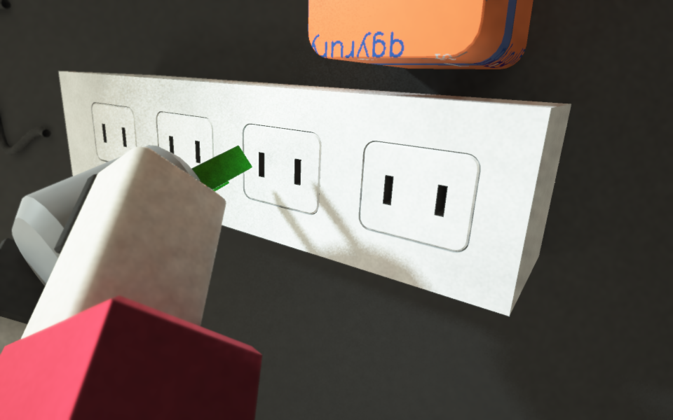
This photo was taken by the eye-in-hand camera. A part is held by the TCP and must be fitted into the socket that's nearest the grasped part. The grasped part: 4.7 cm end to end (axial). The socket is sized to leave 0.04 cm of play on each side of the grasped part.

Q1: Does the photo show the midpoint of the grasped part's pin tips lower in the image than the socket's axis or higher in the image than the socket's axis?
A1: Higher

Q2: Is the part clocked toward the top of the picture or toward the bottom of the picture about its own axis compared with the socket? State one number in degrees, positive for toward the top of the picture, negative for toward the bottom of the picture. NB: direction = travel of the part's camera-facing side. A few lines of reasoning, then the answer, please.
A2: Across its tip, its midline runs from (226, 154) to (240, 175)
Matched to the socket, that would run from (230, 154) to (236, 176)
So it's rolled about 32° toward the top of the picture
Answer: 32

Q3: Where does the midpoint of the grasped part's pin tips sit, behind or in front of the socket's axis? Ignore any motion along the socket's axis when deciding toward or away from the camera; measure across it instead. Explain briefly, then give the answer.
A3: Tip at (233, 165), socket at (279, 168)
Gap along the axis ≈ 10.6 mm
Pushed straight in, it lands at (261, 160)
Its miss has a component of 15.3 px away from the viewer
Scale that way ≈ 2.7 px/mm
Offset = 15.3 / 2.7 = 5.7 mm
Answer: Behind

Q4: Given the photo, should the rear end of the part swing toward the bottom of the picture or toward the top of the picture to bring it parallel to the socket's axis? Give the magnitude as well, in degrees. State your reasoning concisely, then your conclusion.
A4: Tip at (233, 165)
30 mm back along its center line: (127, 221)
If it were straight, that would be at (122, 185)
The difference has a component of 36.9 px toward the bottom of the picture
At about 4.91 px/mm, that's 36.9 / 4.91 = 7.5 mm
Its rear end leans asin(7.5 / 30) = 14° that way, so its tip points toward the top of the picture
Answer: 14° up

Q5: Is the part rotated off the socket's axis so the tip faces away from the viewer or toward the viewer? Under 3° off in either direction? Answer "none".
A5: Toward
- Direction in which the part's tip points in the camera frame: [0.58, -0.47, 0.67]
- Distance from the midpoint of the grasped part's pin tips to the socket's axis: 6.5 mm
